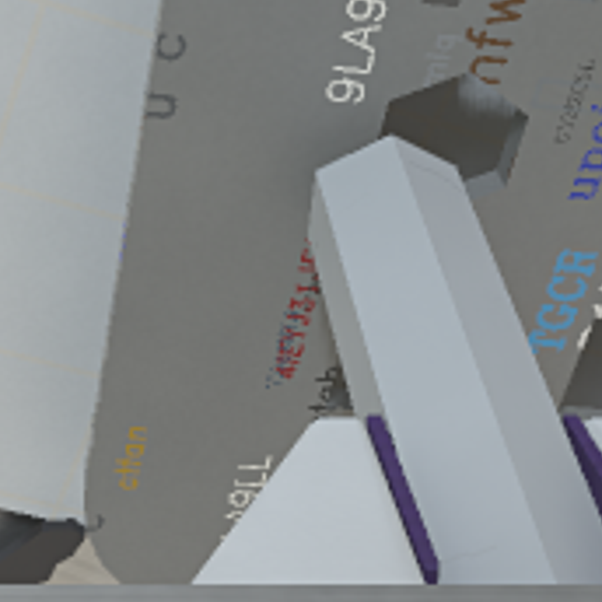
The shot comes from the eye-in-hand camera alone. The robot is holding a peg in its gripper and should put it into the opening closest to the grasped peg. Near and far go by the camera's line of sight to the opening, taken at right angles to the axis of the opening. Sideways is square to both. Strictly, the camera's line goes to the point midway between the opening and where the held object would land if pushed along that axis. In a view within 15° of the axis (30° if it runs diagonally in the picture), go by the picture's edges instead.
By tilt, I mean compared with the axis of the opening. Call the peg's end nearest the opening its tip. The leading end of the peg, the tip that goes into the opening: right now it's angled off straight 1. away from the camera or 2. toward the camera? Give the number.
2
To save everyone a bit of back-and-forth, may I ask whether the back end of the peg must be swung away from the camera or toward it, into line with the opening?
Toward
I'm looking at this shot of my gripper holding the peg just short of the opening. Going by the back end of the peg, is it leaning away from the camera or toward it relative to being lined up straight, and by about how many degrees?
Away from the camera, 6.4°
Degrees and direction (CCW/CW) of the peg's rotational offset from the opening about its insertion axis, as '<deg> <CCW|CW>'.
7.0 CCW
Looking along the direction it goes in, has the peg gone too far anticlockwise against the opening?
Yes
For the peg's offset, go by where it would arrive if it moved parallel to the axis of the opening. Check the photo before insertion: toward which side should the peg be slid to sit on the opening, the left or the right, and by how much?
The right, 7.4 mm
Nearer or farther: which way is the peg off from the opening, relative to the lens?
Farther
